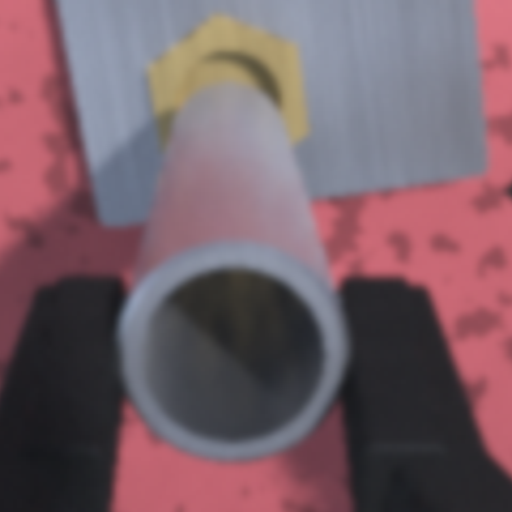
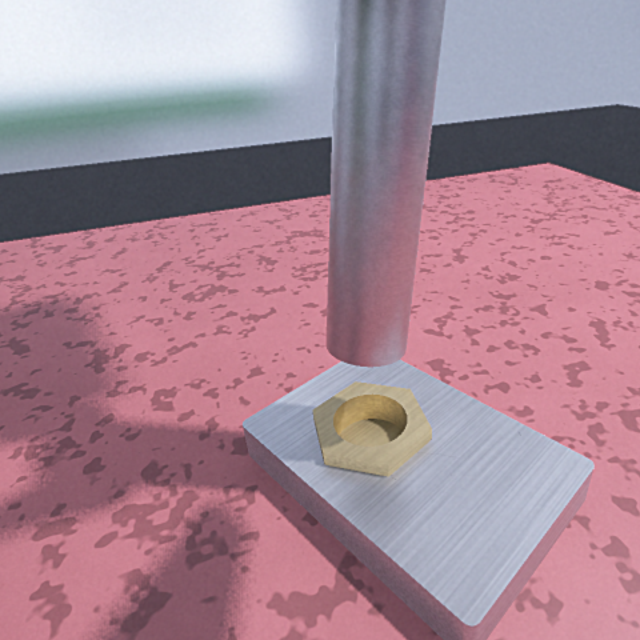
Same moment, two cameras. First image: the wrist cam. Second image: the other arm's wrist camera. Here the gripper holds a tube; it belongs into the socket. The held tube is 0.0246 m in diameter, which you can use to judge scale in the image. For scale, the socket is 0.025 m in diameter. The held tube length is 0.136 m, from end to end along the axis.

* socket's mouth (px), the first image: x=229, y=101
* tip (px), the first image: x=228, y=138
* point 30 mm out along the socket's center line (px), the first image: x=228, y=139
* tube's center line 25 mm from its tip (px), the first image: x=229, y=160
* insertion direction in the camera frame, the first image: [-0.02, -0.30, 0.95]
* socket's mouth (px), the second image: x=370, y=418
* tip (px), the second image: x=366, y=344
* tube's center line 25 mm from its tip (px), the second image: x=371, y=268
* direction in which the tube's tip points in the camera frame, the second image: [-0.06, 0.90, 0.43]
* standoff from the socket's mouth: 29.9 mm
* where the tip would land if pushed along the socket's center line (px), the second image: x=370, y=418
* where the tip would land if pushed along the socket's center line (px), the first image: x=229, y=101
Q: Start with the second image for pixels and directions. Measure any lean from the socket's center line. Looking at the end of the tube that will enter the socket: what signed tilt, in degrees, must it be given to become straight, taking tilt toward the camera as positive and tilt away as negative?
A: -4.0°
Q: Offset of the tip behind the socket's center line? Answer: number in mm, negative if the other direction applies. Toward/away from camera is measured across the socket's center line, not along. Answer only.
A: 0.0
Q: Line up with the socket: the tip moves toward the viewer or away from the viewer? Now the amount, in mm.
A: 0.0 mm
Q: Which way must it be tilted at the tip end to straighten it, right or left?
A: right
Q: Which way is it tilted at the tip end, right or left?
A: left
